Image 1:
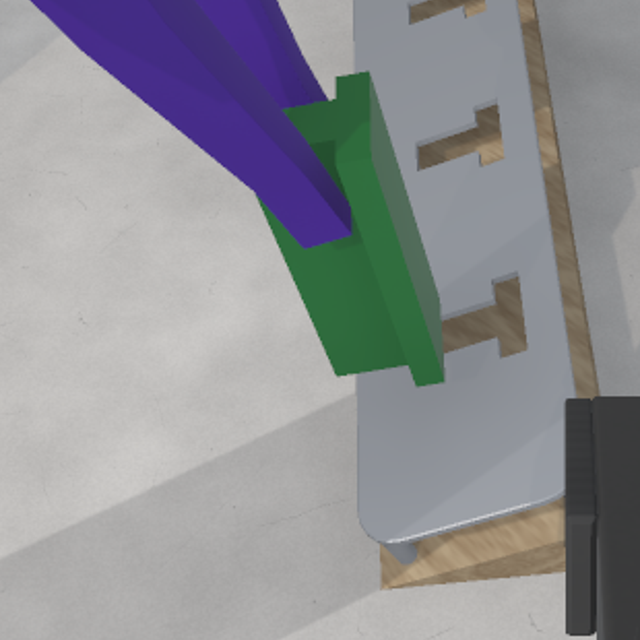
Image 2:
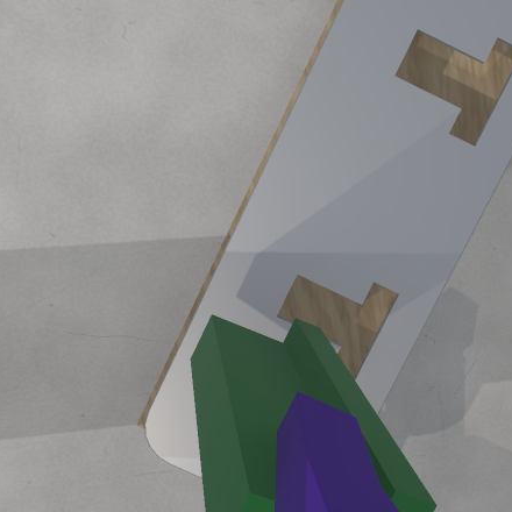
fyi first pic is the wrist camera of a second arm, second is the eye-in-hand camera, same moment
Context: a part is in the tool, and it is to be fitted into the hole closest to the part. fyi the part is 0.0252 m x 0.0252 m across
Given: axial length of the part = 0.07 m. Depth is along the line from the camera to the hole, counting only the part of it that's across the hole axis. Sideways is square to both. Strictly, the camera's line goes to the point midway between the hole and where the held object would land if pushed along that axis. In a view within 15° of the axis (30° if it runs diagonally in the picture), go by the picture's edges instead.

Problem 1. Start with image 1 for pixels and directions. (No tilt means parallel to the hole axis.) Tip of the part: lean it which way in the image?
Right
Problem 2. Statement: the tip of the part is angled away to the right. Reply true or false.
false
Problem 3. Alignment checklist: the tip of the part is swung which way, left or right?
left
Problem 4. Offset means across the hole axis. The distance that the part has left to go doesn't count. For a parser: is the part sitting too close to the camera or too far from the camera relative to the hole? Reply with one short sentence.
It is too close to the camera.
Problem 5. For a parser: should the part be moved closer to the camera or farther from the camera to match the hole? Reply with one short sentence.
It should be moved farther from the camera.
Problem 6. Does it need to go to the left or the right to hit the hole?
right
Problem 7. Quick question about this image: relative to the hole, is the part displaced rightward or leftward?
It's displaced leftward.
